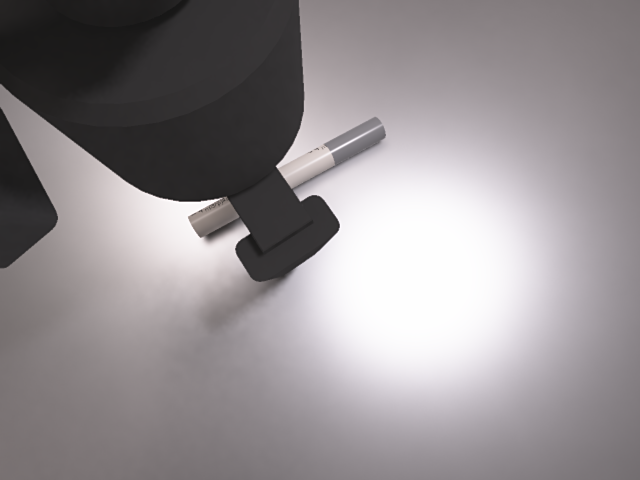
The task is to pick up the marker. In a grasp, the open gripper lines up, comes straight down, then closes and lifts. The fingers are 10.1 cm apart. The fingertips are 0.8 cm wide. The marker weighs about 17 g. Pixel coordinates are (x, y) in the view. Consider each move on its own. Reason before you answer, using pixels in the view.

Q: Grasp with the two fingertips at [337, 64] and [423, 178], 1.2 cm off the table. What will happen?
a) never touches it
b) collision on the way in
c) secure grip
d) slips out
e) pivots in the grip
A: Way in: clear.
The fingers overlap it by 0.4 cm from their tips.
They meet a corner or a slope.
That's too steep for friction to hold.
Answer: d

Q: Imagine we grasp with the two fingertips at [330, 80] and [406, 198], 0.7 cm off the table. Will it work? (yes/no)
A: Way in: clear.
The fingers overlap it by 1.0 cm from their tips.
Width at the pads: 1.5 cm
Once gripped, the pads press on it head-on.
Weight: about 17 g
Center of mass: [290, 175], 6.0 cm horizontally from the middle of where it's gripped
The pads can hold that.
Answer: yes

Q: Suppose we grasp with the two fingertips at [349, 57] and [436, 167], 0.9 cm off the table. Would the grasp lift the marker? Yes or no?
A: Way in: clear.
Between the pads: nothing. They close 1.0 cm to the side of it.
Answer: No
